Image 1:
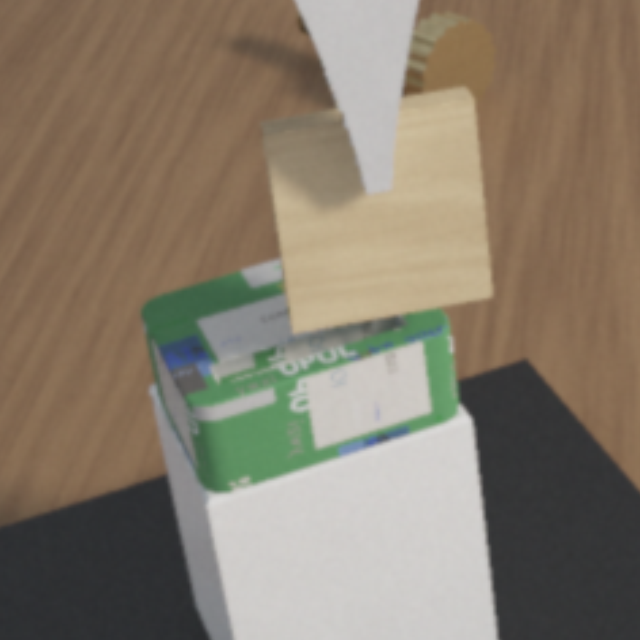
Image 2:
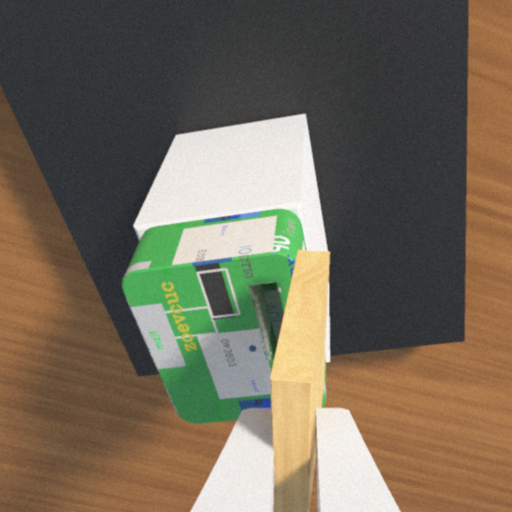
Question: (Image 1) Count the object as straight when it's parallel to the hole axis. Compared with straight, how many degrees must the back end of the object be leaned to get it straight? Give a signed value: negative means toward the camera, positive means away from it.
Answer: -5°
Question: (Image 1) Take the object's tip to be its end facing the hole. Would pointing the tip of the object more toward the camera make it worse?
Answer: Yes
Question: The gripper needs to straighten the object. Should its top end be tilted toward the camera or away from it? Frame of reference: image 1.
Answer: toward
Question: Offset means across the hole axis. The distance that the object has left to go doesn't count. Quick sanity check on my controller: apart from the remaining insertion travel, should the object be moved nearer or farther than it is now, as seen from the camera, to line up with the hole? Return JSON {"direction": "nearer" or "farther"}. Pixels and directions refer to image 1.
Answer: {"direction": "farther"}
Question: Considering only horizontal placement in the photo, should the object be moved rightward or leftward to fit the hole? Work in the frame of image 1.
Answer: It should be moved leftward.
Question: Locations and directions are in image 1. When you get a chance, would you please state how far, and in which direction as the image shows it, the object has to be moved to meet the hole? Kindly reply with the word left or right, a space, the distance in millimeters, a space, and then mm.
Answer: left 17.1 mm
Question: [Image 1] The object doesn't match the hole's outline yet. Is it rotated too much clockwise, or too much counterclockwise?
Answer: It's rotated too much clockwise.
